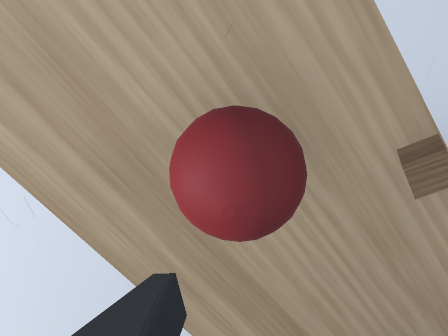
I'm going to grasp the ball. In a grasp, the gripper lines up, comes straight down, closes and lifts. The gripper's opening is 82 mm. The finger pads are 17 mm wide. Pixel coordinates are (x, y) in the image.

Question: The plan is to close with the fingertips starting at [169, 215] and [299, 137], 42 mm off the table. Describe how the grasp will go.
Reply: It's held firmly, and lifts cleanly.
